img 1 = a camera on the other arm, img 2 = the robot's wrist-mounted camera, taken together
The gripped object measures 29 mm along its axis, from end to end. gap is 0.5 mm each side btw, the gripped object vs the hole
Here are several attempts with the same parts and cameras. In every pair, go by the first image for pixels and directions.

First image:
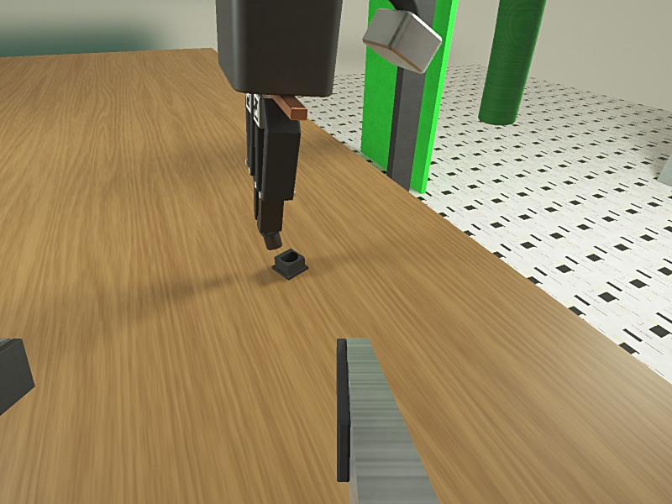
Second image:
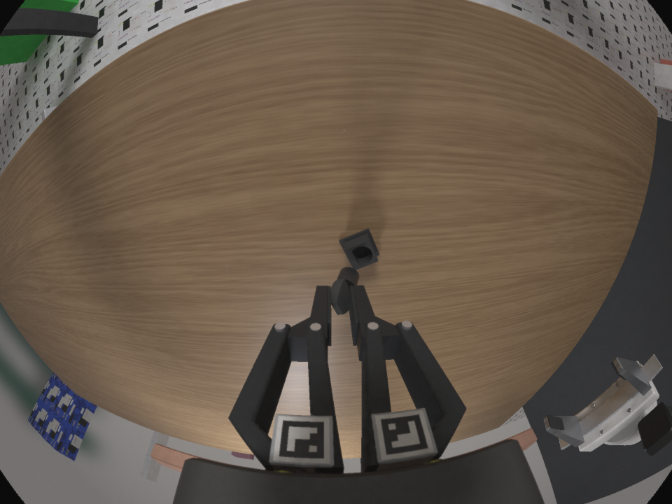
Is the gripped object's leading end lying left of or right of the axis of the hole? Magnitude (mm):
Left, 10.7 mm
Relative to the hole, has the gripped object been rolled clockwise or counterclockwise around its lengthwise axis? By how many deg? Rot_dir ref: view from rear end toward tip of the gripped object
Clockwise, 1 degree
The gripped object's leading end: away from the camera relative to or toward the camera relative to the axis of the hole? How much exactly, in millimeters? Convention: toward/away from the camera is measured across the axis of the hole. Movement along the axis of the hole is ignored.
Away, 5.6 mm

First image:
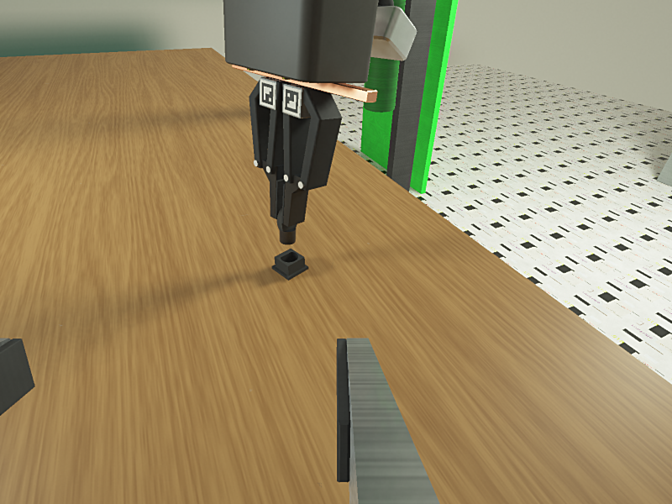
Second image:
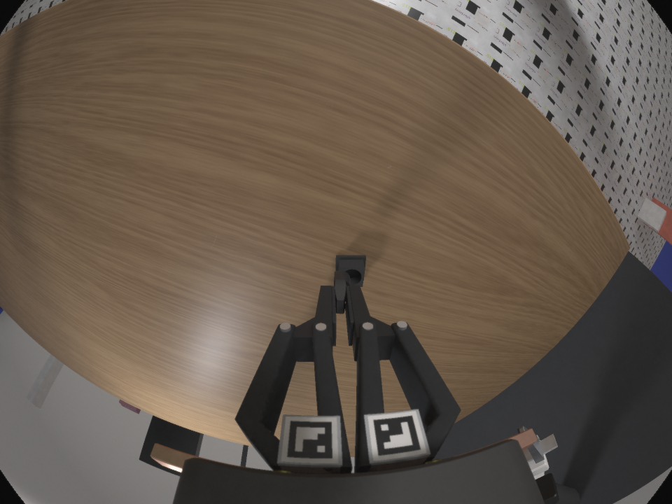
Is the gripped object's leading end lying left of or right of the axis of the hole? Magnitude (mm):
Left, 0.5 mm
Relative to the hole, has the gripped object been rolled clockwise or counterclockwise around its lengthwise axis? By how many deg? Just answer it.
0 degrees
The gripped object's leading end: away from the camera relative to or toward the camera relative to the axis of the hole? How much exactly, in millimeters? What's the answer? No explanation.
Away, 10.0 mm

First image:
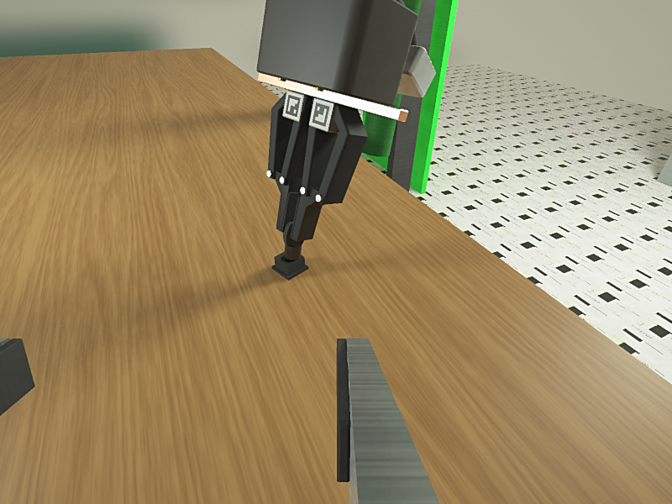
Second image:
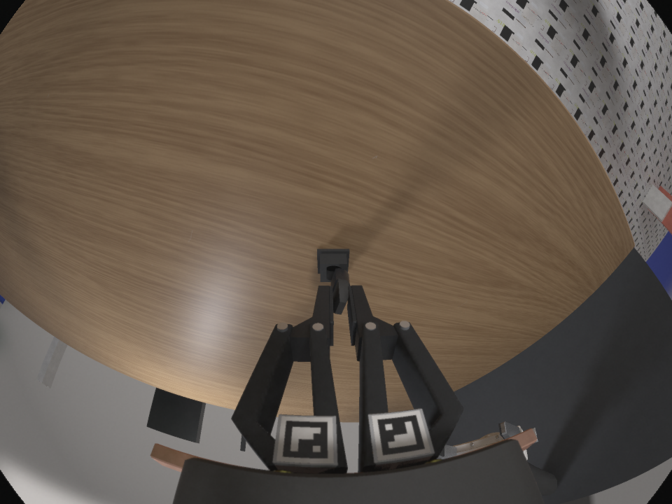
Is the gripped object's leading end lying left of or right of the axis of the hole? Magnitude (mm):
Right, 2.3 mm
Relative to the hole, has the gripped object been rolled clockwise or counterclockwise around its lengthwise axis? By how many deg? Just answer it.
Clockwise, 15 degrees
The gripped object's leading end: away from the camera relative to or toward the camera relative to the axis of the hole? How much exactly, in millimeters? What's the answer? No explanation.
Toward, 2.5 mm

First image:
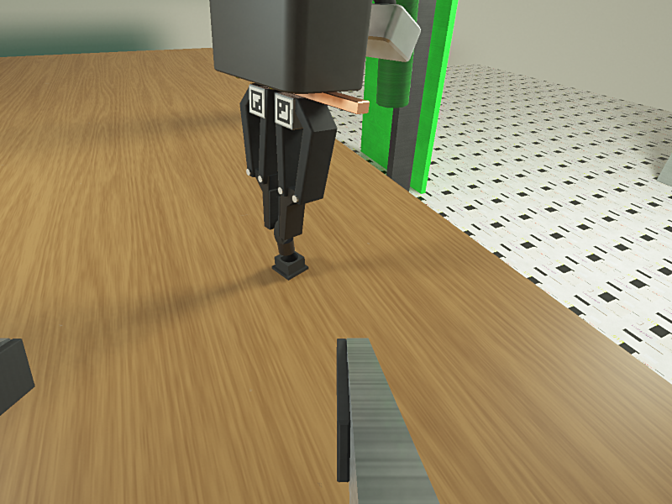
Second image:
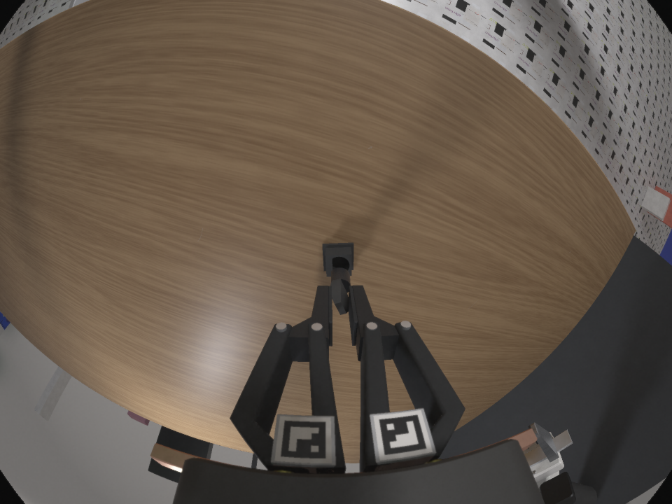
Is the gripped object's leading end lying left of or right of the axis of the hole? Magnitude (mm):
Left, 1.8 mm
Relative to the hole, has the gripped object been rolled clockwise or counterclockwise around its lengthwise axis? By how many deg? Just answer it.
Counterclockwise, 18 degrees
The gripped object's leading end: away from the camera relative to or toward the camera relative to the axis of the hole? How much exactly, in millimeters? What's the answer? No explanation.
Toward, 1.5 mm

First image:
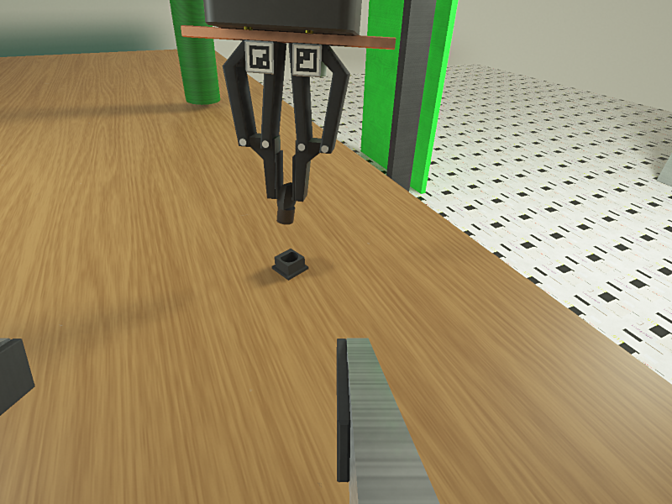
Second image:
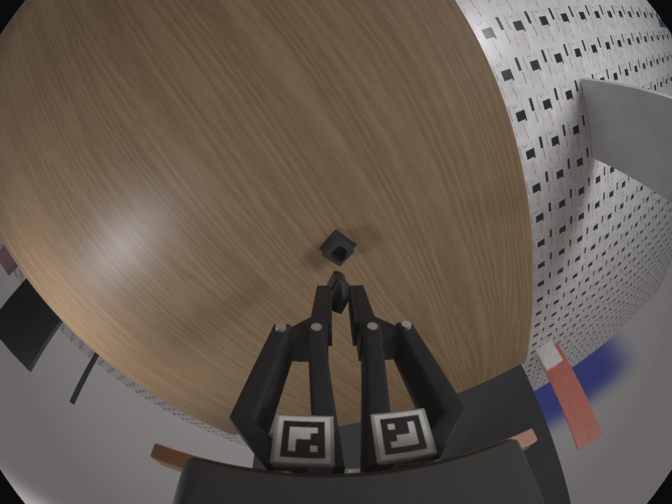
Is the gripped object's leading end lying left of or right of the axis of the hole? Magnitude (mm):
Left, 1.6 mm
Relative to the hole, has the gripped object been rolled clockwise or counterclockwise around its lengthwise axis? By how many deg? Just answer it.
Counterclockwise, 13 degrees
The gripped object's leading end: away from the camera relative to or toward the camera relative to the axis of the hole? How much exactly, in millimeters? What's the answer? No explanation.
Away, 2.3 mm
